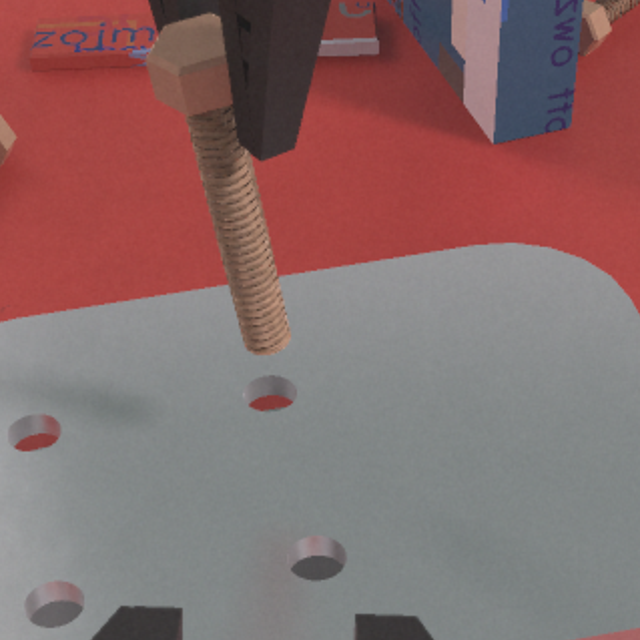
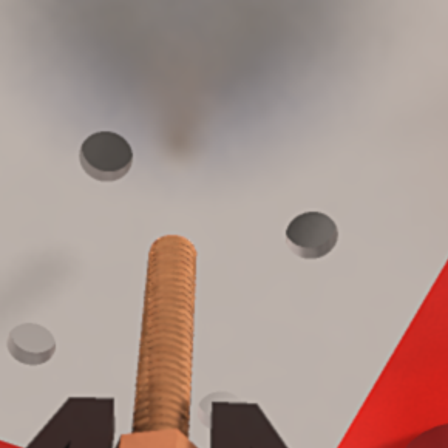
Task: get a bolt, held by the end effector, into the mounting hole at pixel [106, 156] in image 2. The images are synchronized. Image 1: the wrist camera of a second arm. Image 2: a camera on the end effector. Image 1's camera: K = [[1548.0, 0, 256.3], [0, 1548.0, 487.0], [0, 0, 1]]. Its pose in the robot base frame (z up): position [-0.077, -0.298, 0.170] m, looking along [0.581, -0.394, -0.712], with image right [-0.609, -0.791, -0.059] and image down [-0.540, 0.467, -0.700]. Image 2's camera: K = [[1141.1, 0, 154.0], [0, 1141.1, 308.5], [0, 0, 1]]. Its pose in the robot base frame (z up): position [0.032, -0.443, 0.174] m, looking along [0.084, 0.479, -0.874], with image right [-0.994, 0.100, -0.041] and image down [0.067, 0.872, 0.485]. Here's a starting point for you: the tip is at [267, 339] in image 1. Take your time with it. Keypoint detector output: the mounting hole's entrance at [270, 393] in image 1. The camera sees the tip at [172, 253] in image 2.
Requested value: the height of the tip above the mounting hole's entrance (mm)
19 mm
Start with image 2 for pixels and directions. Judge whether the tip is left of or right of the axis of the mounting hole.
right
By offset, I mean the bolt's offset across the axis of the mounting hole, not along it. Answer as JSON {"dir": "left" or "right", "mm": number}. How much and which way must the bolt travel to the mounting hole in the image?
{"dir": "left", "mm": 10}
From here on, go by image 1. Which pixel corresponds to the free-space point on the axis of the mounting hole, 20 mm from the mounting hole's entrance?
[261, 275]
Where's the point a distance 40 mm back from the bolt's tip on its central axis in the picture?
[199, 60]
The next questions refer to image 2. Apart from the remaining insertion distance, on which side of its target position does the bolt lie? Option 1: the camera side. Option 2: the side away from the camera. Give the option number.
2
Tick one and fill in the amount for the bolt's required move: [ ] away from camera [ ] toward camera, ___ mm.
Toward camera, 4 mm
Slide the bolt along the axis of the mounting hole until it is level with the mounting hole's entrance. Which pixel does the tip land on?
[176, 193]
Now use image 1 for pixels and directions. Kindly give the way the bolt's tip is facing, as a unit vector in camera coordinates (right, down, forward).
[0.18, 0.64, 0.74]
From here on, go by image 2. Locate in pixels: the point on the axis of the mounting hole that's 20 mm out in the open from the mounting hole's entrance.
[92, 218]
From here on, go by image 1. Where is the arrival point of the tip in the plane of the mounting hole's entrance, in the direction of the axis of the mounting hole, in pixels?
[275, 449]
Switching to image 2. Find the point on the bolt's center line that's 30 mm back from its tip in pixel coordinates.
[161, 418]
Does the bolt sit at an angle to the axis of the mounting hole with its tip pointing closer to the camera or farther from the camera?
closer
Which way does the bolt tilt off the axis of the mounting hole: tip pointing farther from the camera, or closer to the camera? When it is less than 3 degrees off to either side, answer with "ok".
closer
